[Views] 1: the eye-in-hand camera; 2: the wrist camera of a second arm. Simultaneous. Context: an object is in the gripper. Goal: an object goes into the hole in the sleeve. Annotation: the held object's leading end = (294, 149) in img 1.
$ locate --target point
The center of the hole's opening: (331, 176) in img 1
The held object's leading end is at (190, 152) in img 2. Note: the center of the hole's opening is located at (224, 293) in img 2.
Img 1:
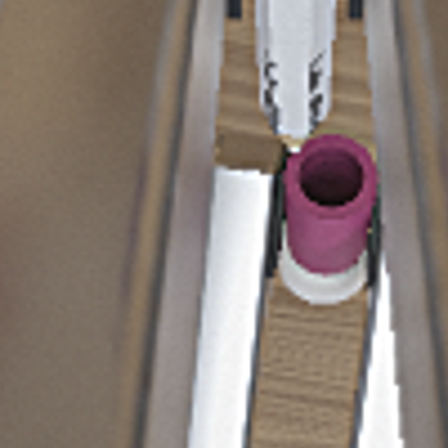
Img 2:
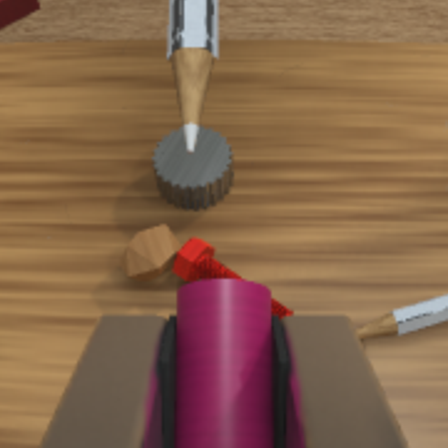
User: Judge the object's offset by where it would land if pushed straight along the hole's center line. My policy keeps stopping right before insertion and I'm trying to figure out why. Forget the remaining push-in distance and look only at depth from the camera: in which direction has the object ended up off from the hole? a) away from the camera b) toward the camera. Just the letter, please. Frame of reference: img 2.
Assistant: b
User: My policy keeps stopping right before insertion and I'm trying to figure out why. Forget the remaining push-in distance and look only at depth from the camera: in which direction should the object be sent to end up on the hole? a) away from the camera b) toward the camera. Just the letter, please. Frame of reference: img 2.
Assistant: a
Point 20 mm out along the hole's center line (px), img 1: (334, 135)
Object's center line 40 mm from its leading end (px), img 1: (294, 38)
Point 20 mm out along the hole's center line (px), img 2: (224, 168)
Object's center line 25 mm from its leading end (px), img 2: (193, 19)
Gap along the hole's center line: 21 mm
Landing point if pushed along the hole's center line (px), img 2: (187, 286)
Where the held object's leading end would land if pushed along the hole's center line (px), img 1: (294, 192)
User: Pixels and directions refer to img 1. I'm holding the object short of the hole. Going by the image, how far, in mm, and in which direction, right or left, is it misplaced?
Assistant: 5 mm, left
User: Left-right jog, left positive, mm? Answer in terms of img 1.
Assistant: -5 mm
